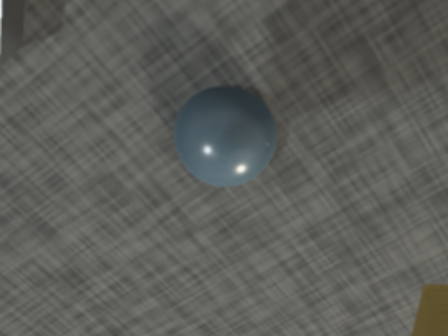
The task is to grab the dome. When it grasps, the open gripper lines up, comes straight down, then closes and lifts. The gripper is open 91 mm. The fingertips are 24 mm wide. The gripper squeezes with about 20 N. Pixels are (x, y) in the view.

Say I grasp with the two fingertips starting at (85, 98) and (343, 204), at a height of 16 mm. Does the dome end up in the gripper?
No.
